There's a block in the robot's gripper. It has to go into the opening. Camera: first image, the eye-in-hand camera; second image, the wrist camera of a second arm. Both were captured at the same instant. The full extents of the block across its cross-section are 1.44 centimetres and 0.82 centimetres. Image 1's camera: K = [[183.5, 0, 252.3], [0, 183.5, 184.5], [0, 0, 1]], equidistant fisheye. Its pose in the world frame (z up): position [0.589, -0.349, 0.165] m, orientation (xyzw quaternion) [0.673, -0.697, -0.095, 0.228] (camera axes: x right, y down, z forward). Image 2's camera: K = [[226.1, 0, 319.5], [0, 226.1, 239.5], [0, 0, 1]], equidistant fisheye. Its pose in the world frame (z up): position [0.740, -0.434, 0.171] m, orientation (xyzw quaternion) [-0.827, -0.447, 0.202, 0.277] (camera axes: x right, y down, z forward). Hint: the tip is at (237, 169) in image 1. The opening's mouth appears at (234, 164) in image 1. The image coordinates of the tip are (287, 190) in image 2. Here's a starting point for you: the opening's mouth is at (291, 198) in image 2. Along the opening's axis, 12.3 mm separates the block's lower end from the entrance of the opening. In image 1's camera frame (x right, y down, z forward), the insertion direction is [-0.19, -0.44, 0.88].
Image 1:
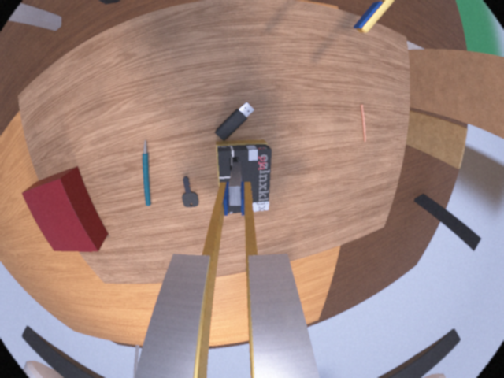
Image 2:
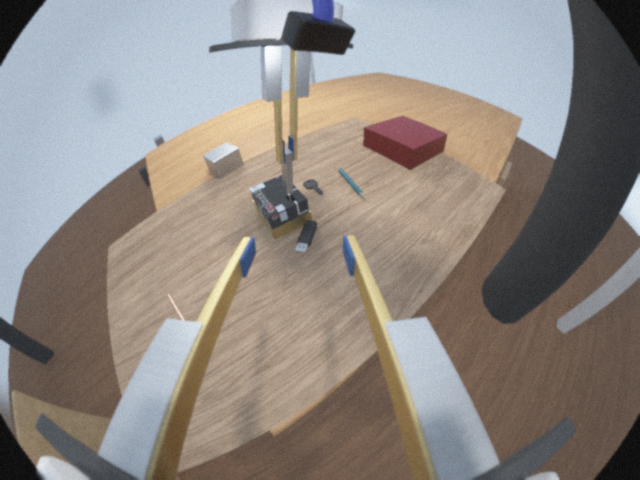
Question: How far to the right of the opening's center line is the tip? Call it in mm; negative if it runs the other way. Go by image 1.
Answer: 1.0
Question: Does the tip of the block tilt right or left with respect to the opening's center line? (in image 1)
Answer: Right
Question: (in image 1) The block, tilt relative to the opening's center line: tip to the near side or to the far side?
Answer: Far side
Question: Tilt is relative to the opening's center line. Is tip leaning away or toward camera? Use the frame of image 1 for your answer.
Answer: away
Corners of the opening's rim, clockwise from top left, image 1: (229, 156), (238, 156), (239, 170), (230, 171)
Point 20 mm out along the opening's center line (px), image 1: (236, 171)
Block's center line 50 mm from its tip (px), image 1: (235, 193)
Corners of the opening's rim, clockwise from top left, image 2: (285, 196), (291, 193), (297, 200), (290, 203)
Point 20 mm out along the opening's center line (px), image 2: (288, 185)
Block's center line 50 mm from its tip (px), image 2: (286, 154)
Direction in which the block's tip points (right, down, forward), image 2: [-0.06, 0.67, 0.74]
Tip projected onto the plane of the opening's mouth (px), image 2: (289, 198)
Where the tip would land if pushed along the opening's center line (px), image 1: (235, 165)
